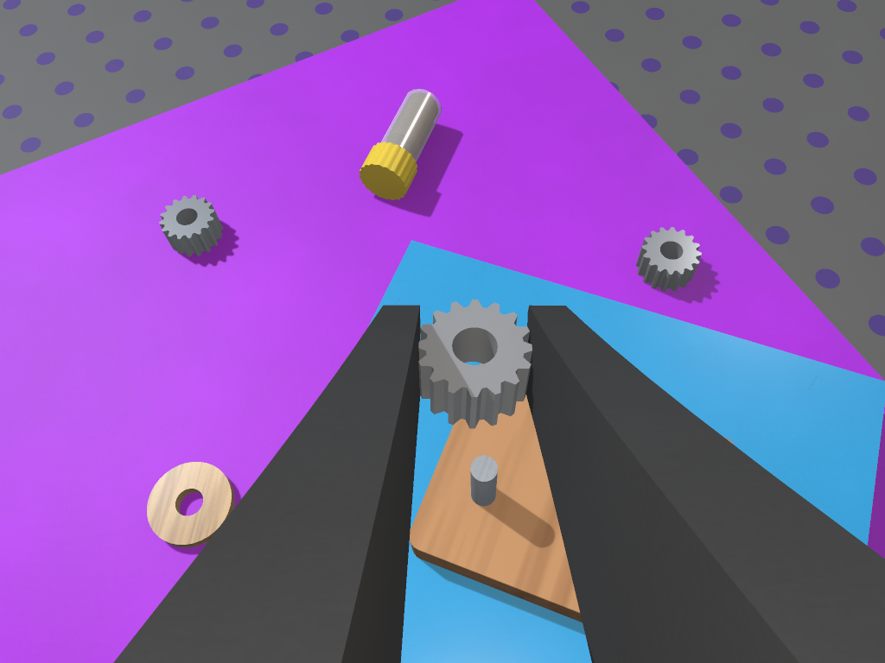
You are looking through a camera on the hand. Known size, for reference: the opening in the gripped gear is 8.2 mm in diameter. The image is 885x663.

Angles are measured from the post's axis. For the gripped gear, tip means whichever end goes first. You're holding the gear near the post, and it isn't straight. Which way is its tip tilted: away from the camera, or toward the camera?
toward
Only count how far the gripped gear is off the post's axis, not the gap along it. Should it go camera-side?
No.
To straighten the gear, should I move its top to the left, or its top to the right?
Top to the left
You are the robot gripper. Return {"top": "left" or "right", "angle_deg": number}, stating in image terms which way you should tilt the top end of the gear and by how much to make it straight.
{"top": "left", "angle_deg": 2}
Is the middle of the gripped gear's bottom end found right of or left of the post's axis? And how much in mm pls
Left, 2.7 mm
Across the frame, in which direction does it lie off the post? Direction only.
left
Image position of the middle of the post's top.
[484, 468]
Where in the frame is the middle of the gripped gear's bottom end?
[472, 379]
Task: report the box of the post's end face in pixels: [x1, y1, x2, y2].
[470, 455, 497, 481]
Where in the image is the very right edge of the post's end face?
[497, 468]
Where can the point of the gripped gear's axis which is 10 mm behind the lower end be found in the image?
[474, 350]
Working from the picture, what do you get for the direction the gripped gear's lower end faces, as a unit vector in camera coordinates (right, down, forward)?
[0.00, 0.57, 0.82]
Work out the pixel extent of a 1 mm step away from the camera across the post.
3.7
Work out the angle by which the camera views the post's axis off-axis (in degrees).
19 degrees
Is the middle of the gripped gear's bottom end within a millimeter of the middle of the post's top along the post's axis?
No
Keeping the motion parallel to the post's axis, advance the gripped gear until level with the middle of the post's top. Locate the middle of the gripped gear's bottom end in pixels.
[473, 475]
